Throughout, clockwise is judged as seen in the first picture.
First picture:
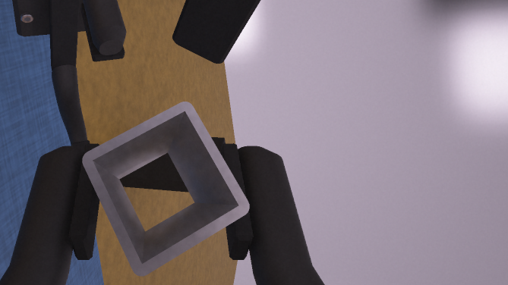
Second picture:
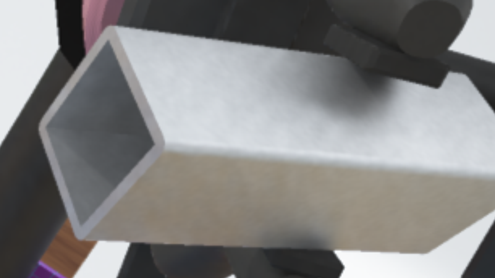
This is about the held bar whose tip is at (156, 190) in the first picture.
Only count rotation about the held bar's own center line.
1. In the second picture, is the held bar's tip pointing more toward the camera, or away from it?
Toward

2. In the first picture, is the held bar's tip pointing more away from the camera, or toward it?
Away

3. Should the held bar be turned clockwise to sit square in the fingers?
Yes

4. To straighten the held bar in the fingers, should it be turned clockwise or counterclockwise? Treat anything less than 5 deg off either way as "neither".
Clockwise
